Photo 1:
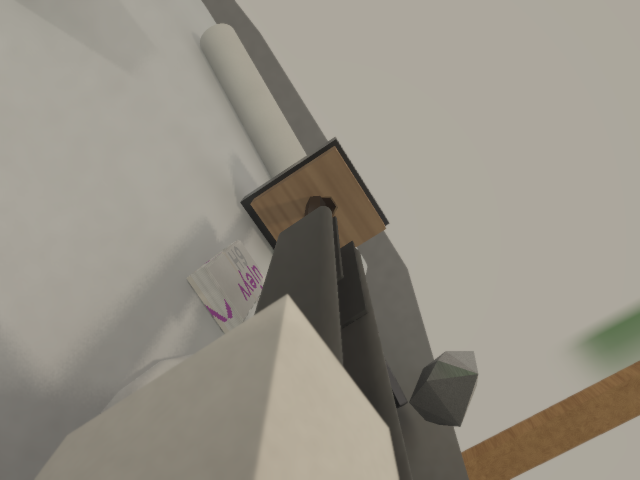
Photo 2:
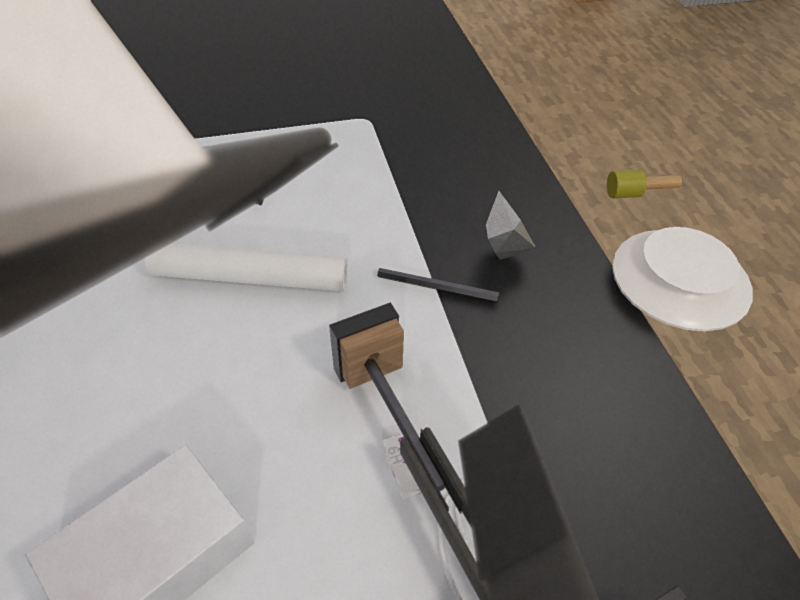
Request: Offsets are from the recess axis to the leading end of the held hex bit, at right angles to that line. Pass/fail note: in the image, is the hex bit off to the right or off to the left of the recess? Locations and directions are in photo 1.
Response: Off to the left
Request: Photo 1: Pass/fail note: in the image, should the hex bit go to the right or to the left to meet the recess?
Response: To the right
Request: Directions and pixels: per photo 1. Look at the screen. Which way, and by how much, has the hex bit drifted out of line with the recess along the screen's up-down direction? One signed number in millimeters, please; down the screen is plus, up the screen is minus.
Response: -1.3 mm
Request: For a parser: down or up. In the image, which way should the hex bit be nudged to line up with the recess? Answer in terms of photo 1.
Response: down
